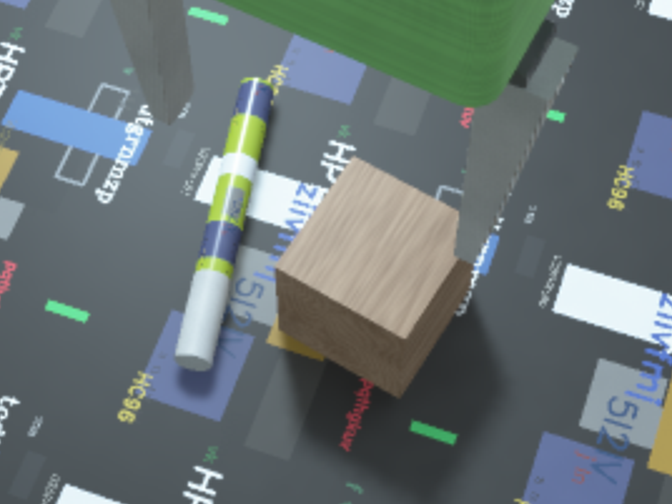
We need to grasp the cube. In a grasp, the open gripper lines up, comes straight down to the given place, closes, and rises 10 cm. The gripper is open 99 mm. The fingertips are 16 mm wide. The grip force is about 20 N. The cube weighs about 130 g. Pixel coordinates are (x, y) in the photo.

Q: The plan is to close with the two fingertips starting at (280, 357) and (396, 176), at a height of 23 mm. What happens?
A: It's held firmly, and lifts cleanly.
